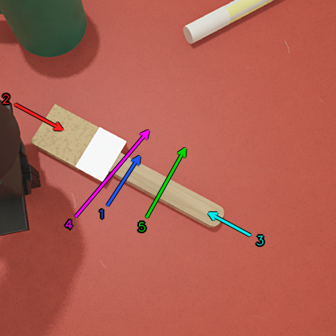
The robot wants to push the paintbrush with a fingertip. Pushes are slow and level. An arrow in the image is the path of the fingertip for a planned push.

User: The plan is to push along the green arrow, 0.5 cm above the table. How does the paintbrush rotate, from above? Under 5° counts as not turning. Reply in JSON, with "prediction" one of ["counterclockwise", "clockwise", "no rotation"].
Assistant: {"prediction": "counterclockwise"}
